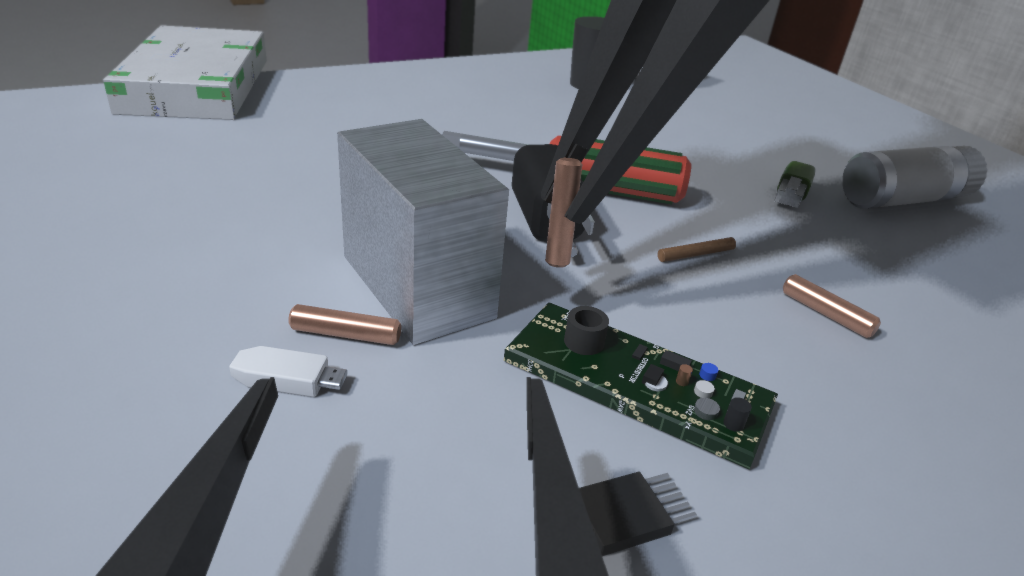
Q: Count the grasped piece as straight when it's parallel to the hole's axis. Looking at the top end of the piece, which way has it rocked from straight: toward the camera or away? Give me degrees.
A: Away from the camera, 15°
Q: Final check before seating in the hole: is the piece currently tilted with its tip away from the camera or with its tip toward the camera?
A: It is tilted with its tip 15° toward the camera.
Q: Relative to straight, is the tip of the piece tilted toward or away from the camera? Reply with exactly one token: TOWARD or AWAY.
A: TOWARD
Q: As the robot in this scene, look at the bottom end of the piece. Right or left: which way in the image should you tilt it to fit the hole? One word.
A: left
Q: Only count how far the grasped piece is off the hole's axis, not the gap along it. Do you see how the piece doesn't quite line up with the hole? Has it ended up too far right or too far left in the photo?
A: It's ended up too far left.
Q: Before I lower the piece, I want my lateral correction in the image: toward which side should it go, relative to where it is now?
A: The right.
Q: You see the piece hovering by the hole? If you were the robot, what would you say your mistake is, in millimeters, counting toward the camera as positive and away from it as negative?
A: -21.8 mm
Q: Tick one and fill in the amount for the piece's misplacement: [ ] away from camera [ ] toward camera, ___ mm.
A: Away from camera, 21.8 mm
